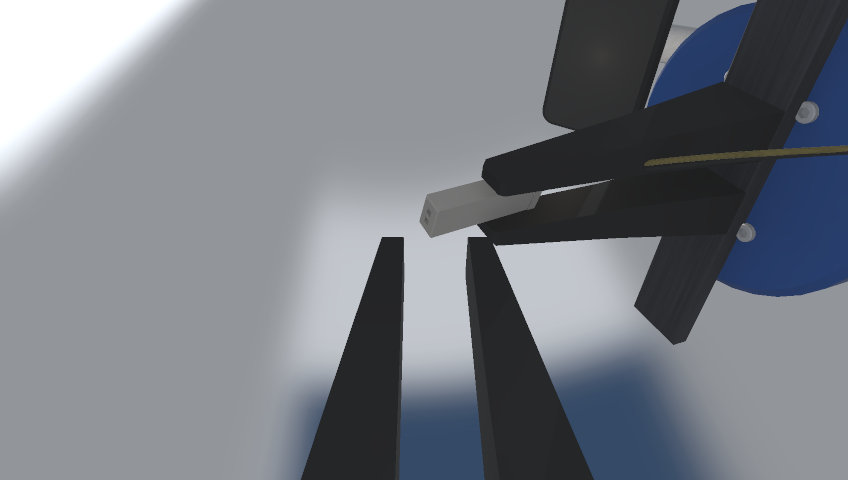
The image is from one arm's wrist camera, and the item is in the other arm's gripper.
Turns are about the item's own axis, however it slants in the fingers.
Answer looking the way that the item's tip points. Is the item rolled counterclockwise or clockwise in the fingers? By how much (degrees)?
Counterclockwise, 14 degrees
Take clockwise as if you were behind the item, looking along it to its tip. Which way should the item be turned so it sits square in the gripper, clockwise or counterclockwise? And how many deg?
Clockwise, 14 degrees
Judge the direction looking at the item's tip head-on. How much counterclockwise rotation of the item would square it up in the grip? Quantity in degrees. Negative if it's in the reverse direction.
14
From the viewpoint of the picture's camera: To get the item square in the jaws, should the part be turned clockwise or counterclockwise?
Counterclockwise
